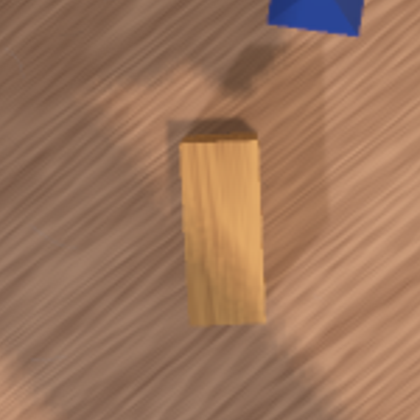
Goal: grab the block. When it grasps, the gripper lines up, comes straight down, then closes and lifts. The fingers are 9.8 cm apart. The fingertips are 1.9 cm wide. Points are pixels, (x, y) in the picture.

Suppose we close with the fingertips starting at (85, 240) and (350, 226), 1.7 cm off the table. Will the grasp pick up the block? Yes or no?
Yes
